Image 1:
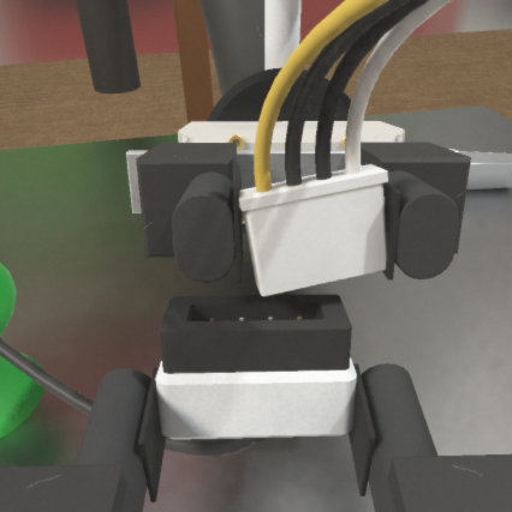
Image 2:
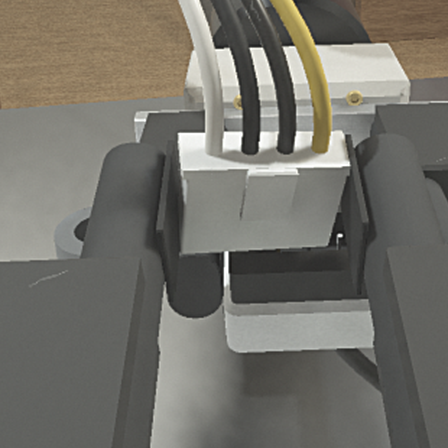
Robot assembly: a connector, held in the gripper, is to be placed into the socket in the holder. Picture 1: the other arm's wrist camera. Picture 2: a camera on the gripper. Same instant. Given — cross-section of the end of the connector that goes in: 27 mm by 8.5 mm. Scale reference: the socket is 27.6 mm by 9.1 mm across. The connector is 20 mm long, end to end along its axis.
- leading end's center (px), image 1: (321, 276)
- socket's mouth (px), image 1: (255, 311)
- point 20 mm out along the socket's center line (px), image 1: (254, 215)
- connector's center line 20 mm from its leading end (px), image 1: (309, 181)
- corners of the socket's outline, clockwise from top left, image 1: (190, 304), (320, 302), (325, 319), (185, 321)
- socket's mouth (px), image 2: (324, 231)
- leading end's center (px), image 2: (252, 232)
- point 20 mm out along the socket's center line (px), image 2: (328, 155)
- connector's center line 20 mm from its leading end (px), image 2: (267, 149)
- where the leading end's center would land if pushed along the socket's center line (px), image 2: (253, 253)
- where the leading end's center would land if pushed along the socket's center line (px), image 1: (320, 302)
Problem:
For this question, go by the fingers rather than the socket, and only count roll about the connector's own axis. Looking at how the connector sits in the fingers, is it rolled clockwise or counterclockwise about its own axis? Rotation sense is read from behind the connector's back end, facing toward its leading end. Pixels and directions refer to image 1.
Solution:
counterclockwise
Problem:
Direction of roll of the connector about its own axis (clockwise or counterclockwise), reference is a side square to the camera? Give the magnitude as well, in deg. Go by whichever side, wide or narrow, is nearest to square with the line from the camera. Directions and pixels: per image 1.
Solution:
counterclockwise, 13°
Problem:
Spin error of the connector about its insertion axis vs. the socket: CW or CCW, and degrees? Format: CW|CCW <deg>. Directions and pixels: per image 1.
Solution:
CCW 9
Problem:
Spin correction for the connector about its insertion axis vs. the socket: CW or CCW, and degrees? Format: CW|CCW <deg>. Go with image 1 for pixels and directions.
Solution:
CW 9
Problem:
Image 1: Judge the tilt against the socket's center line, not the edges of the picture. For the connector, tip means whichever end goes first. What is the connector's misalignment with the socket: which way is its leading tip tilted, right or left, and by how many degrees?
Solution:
Right, 9 degrees
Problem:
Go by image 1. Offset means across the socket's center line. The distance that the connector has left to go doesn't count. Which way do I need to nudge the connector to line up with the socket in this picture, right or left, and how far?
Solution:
Left, 13.5 mm
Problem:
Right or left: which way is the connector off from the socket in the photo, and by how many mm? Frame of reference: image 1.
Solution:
Right, 13.5 mm
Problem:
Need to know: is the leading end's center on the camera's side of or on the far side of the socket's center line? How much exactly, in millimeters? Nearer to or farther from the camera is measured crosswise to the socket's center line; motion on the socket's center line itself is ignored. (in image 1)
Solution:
far side, 5.5 mm
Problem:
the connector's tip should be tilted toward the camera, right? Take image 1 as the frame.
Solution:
yes
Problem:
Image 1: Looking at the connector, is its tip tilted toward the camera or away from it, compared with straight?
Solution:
away
